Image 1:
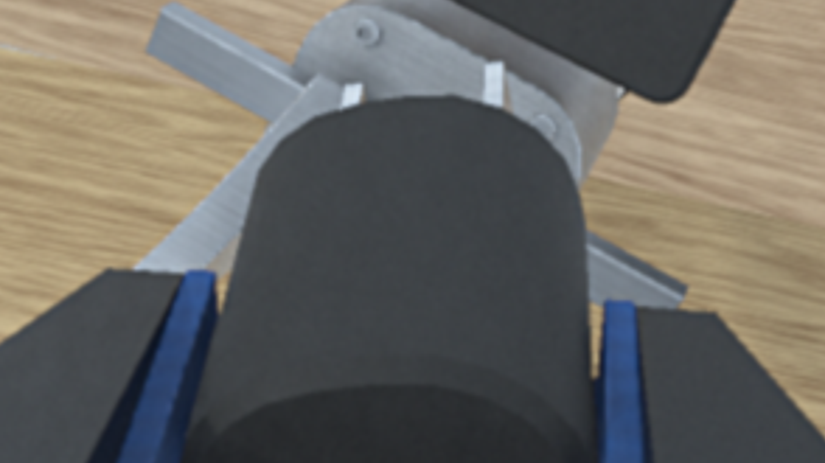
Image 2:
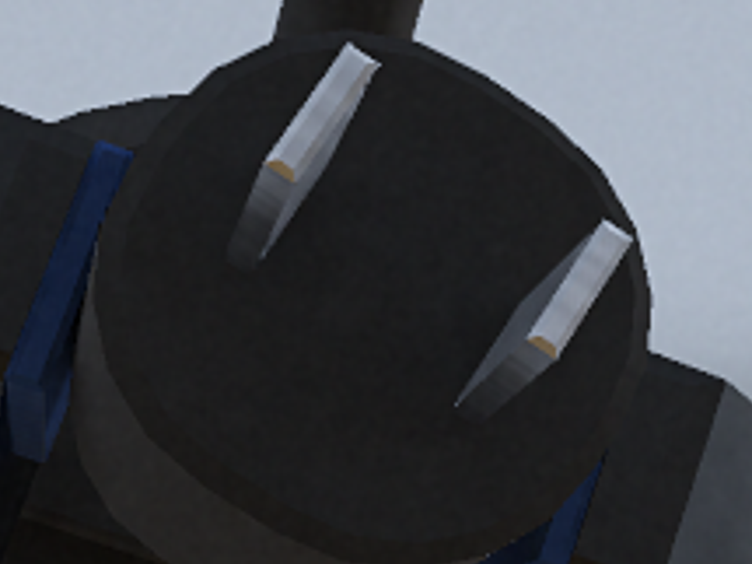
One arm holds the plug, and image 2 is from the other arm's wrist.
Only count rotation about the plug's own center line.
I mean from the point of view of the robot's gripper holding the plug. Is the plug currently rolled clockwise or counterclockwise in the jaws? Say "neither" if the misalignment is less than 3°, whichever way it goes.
counterclockwise

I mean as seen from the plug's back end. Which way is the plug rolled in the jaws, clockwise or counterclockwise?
counterclockwise

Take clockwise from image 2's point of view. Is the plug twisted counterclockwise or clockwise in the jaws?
clockwise
